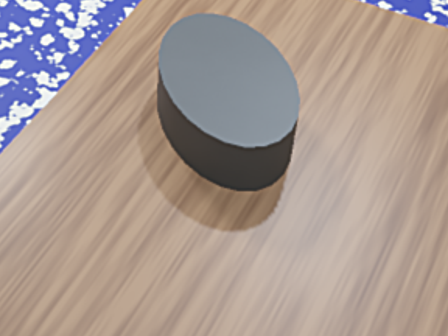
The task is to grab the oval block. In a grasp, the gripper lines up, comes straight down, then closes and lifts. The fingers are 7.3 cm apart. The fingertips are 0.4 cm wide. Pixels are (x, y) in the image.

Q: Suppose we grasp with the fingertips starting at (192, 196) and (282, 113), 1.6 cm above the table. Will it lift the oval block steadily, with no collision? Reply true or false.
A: false
